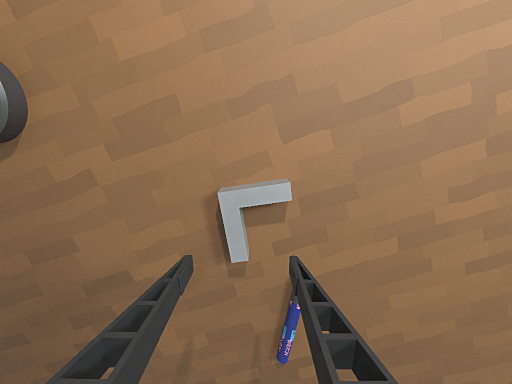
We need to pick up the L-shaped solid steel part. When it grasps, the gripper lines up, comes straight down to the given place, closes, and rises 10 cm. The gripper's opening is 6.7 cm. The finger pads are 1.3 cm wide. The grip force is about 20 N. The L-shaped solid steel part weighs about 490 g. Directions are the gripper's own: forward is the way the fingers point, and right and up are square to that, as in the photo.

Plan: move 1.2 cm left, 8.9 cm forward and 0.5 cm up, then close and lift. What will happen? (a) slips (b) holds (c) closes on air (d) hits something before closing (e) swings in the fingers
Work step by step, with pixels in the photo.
Open fingertips: (206, 212) and (266, 212)
Their height above the table: 1.2 cm
Way in: clear.
The fingers overlap it by 1.1 cm from their tips.
Width at the pads: 2.1 cm
Once gripped, the pads press on it about 5° from head-on.
Weight: about 490 g
Center of mass: (246, 211), 1.6 cm horizontally from the middle of where it's gripped
The pads can hold that.
Answer: b
